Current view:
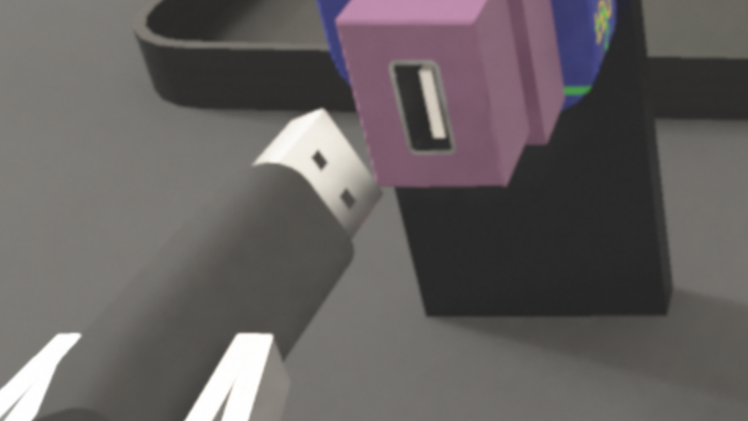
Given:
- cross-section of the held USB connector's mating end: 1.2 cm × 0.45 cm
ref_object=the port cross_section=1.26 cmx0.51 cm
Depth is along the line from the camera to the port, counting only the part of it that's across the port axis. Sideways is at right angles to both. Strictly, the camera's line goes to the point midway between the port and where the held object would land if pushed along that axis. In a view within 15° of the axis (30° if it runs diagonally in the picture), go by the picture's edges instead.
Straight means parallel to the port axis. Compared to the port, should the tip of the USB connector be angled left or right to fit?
Left.

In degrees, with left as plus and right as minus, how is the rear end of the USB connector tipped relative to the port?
+3°

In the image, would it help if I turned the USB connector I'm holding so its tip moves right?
No

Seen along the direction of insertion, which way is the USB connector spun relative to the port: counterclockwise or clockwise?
It's spun counterclockwise.

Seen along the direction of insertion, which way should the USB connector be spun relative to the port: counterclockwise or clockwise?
It should be spun clockwise.

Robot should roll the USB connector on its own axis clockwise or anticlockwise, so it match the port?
clockwise

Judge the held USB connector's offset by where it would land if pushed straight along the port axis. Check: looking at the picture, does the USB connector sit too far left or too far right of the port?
Too far left

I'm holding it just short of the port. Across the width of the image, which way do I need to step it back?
To the right.

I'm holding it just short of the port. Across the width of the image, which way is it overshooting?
To the left.
